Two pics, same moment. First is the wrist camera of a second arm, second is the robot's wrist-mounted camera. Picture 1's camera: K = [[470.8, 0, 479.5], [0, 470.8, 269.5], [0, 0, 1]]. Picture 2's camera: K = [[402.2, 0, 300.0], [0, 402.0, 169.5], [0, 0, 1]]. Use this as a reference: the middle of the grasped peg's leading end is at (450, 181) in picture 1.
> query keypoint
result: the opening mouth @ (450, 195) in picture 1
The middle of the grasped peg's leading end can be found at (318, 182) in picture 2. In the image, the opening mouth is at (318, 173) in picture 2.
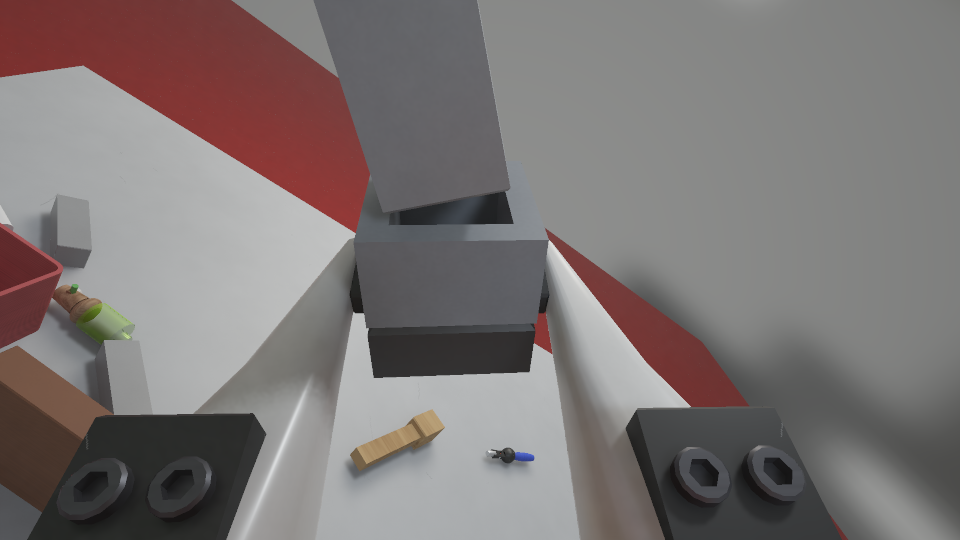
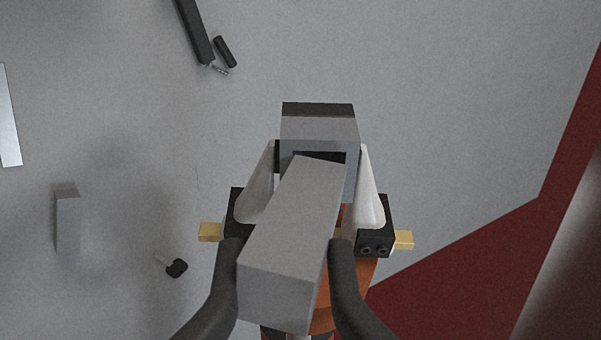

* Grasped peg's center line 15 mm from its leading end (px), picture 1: (427, 88)
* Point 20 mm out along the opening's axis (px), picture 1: (449, 74)
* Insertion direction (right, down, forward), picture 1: [-0.04, 0.80, 0.60]
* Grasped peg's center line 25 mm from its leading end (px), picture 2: (303, 219)
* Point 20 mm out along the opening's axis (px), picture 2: (320, 207)
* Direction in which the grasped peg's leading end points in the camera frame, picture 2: [0.22, -0.45, 0.87]
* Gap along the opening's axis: 3.4 mm
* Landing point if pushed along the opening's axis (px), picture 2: (317, 176)
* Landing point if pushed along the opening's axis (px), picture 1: (450, 199)
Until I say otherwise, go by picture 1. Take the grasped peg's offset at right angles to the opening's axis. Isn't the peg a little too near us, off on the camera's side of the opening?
Yes
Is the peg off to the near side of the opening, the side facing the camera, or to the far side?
near
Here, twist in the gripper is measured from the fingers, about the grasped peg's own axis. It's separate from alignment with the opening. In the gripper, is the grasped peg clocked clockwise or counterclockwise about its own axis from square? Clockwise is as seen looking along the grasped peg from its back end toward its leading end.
Clockwise
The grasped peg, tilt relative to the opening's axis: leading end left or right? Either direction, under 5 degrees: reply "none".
Right
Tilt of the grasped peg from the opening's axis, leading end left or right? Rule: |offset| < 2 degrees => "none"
Right
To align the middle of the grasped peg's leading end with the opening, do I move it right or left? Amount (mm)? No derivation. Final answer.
0.0 mm
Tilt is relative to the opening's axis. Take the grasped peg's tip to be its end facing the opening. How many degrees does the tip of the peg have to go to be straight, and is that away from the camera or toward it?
8°, away from the camera
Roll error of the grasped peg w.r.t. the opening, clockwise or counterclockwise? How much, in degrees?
4 degrees clockwise
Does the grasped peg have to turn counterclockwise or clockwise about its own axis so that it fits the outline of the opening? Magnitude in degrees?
4 degrees counterclockwise
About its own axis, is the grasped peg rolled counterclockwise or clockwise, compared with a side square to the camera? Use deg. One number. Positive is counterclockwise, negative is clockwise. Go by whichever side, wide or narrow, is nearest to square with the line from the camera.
-8
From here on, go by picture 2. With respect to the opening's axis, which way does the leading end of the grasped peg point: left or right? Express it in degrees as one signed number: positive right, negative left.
12
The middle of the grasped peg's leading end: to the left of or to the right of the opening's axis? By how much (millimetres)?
0.2 mm left
